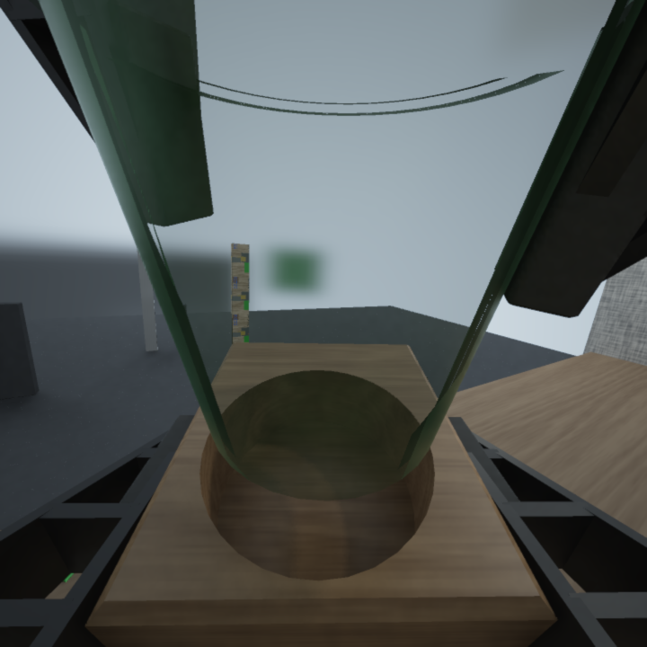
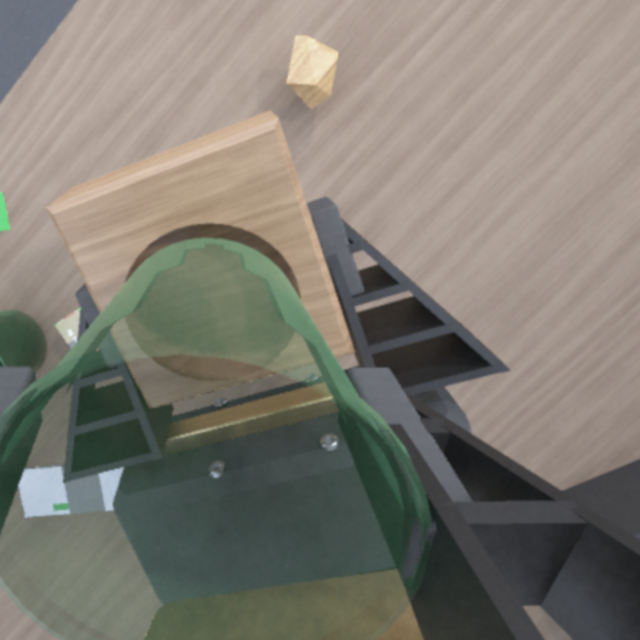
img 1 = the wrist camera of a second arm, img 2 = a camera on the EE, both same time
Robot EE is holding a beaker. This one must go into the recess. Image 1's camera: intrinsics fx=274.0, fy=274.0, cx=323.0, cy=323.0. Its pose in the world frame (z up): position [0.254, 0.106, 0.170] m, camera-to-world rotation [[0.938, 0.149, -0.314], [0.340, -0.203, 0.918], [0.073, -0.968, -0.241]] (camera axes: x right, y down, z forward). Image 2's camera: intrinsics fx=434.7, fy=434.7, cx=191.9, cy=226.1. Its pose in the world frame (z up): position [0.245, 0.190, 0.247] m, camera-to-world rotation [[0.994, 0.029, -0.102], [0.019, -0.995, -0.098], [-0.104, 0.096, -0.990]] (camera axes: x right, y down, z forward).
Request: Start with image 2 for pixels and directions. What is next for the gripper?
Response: Move the beaker 2.3 mm farther from the camera. Then push it straight in.
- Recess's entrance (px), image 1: [318, 438]
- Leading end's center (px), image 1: [322, 391]
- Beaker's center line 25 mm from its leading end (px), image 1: [326, 276]
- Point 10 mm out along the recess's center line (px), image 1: [319, 404]
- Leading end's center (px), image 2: [208, 322]
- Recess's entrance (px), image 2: [210, 307]
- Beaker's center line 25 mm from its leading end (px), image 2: [203, 390]
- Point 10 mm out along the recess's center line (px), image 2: [209, 327]
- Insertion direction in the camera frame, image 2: [0.07, -0.33, 0.94]
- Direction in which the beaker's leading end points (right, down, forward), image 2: [0.07, -0.31, 0.95]
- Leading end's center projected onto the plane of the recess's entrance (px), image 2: [210, 300]
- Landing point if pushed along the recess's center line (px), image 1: [321, 430]

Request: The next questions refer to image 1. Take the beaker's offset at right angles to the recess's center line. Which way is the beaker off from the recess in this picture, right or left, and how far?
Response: Right, 0.7 mm

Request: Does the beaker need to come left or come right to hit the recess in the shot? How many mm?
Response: Left, 0.7 mm
